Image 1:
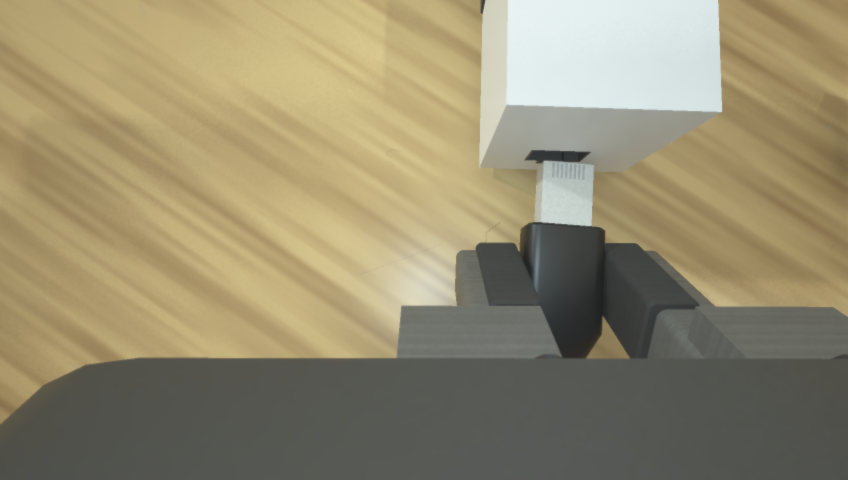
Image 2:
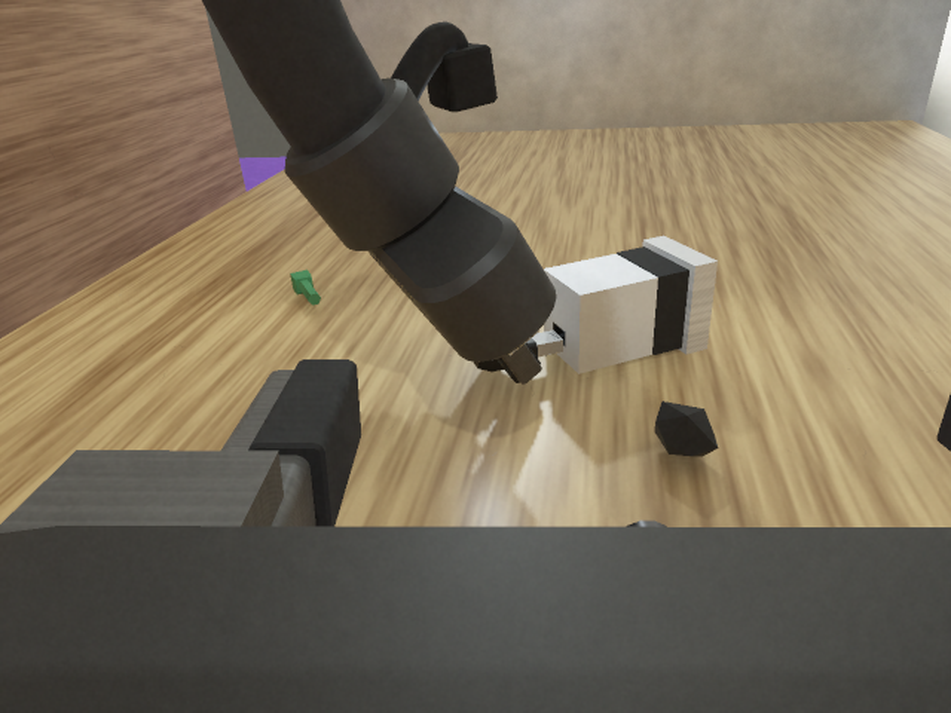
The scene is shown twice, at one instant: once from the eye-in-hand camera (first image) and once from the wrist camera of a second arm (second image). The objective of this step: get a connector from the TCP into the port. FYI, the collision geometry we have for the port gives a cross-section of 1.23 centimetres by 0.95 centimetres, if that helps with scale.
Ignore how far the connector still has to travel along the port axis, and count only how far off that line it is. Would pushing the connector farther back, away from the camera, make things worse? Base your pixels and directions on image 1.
Yes

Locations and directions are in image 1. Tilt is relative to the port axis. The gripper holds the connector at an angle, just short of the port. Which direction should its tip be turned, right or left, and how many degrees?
Left, 2 degrees

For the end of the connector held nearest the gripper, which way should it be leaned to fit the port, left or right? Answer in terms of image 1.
right

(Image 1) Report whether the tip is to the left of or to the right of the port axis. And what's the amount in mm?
right, 2 mm

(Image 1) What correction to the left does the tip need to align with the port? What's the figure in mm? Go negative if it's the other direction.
2

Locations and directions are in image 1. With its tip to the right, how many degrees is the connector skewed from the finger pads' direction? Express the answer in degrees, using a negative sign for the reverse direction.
4

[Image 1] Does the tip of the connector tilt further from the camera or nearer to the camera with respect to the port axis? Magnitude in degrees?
further, 2 degrees

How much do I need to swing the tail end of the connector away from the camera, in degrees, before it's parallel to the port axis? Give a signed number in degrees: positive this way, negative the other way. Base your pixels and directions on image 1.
2

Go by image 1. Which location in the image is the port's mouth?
(556, 156)

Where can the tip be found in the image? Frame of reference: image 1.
(564, 165)

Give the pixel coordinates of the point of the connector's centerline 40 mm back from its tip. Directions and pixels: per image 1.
(556, 335)

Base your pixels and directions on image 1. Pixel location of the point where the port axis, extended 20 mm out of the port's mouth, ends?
(556, 241)

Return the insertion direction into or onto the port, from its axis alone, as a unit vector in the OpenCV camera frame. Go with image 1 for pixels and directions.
[0.03, -0.99, 0.11]

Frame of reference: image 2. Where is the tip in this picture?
(558, 340)

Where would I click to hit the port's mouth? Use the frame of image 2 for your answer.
(559, 334)

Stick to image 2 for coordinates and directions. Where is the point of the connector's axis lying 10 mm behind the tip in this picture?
(540, 344)

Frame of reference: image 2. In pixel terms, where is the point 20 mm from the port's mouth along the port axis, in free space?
(523, 342)

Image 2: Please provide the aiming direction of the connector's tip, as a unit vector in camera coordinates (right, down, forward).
[0.95, -0.19, 0.26]

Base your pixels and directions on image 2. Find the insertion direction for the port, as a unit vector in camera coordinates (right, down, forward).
[0.93, -0.23, 0.30]

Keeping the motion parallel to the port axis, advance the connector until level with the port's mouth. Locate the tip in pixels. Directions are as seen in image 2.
(561, 340)

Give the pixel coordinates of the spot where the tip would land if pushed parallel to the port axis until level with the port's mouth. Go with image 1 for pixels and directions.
(564, 159)

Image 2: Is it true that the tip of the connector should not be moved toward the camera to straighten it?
Yes

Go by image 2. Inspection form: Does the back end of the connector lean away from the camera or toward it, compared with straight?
The back end leans 2° away from the camera.
